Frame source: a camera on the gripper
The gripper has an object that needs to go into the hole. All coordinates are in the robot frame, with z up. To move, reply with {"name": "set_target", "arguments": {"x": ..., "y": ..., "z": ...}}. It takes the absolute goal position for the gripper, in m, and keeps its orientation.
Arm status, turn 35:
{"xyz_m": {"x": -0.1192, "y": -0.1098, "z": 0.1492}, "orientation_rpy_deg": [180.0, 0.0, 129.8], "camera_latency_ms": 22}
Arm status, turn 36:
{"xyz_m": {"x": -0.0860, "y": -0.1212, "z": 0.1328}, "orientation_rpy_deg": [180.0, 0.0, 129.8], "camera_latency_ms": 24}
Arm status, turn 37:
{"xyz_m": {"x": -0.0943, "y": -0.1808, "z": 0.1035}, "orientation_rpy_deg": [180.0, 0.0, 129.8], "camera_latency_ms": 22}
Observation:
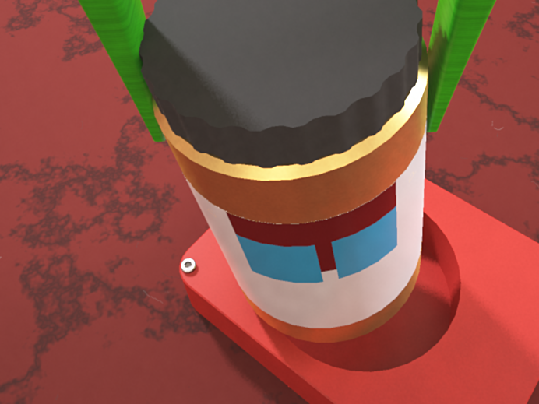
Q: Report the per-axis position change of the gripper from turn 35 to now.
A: {"x": 0.0249, "y": -0.0710, "z": -0.0457}

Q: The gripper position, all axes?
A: {"x": -0.0943, "y": -0.1808, "z": 0.1035}

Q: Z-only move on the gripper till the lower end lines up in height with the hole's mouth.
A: {"name": "set_target", "arguments": {"x": -0.0943, "y": -0.1808, "z": 0.0960}}
